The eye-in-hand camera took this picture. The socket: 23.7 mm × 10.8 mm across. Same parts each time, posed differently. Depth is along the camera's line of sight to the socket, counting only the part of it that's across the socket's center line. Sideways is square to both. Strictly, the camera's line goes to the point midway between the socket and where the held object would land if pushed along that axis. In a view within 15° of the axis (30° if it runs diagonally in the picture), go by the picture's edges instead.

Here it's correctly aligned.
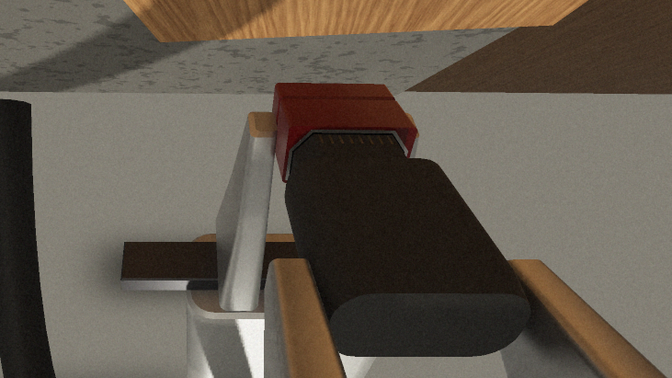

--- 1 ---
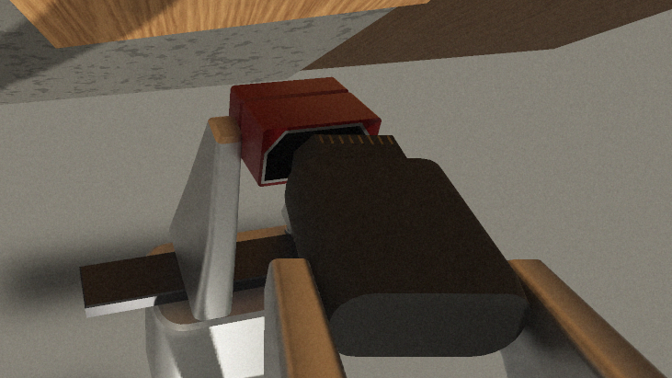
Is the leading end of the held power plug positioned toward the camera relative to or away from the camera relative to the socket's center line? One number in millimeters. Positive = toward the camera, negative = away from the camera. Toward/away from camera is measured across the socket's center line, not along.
-4
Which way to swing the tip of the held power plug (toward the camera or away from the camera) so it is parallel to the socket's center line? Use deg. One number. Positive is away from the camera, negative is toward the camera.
-10
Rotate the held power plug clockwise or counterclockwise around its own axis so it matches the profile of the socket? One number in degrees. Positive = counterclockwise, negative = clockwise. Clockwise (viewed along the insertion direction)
0

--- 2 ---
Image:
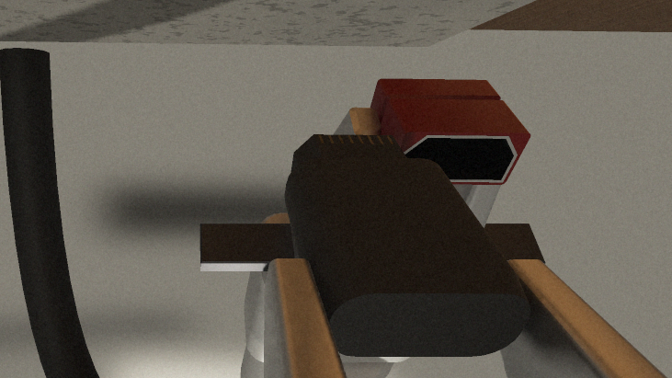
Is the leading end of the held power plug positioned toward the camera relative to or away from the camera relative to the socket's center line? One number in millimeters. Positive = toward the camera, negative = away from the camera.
14
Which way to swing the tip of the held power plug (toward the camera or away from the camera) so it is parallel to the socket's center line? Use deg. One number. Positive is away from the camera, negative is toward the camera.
-5
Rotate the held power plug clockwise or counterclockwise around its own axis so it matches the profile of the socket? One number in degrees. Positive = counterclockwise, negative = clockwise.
0

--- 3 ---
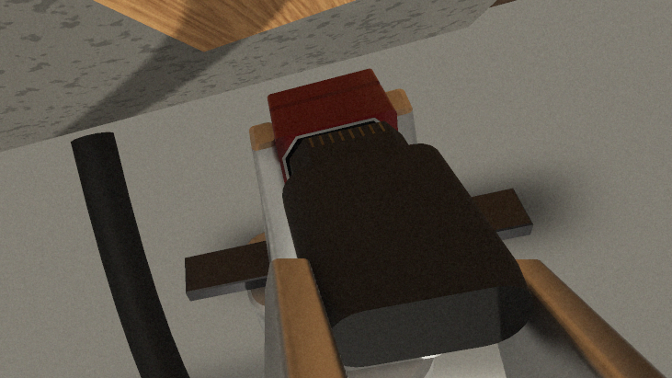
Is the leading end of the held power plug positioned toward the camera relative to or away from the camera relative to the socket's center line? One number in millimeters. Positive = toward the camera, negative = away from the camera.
5
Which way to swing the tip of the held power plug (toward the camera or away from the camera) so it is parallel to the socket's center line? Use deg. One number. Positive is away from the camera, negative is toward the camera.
2
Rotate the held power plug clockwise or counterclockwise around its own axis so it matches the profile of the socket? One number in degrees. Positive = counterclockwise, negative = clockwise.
3

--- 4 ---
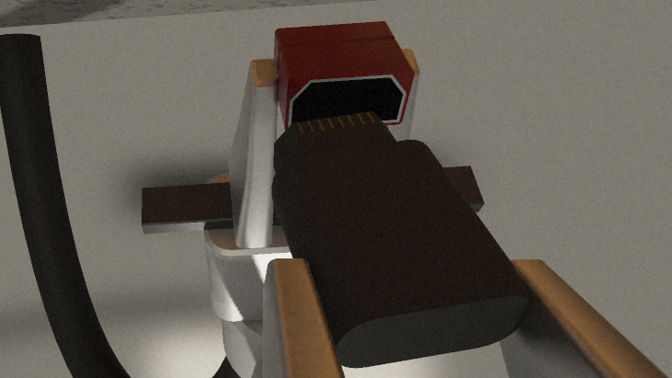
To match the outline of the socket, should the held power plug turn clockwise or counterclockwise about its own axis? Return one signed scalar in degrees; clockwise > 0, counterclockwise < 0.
1

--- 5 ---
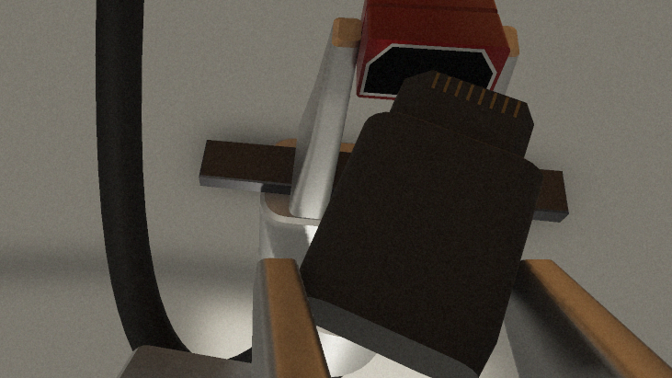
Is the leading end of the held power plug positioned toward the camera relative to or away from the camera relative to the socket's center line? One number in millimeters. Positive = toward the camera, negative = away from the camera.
1
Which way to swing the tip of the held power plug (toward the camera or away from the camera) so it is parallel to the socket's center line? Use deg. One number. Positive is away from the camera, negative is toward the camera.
8
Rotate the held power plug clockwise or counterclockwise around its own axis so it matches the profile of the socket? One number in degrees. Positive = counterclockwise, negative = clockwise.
7

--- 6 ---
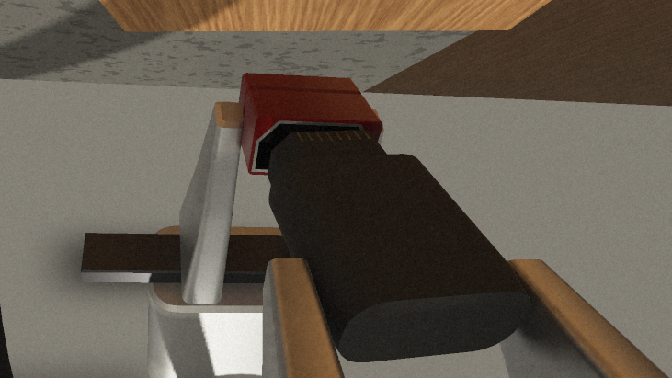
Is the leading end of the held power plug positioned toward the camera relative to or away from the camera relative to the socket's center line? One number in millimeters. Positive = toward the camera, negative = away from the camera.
-1
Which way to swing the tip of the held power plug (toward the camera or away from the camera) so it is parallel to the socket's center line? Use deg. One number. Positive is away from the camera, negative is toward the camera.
4
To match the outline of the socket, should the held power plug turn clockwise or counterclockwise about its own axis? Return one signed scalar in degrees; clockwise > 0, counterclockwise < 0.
2

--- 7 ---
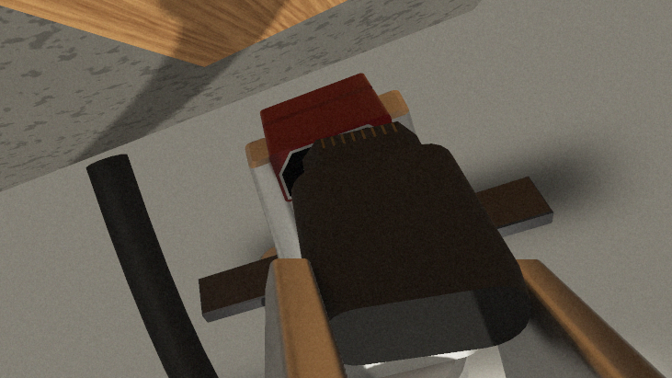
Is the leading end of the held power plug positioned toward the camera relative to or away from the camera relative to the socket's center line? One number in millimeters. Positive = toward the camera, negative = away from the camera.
3
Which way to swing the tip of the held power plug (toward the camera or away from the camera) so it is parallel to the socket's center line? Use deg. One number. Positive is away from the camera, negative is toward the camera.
0
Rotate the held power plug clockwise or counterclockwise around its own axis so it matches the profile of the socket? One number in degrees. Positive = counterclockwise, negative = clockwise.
6
